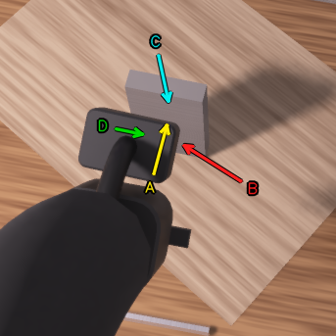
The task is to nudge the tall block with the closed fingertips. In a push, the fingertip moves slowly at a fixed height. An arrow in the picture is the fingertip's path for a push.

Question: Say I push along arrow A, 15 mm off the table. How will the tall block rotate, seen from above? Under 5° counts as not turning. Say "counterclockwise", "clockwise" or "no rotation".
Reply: clockwise
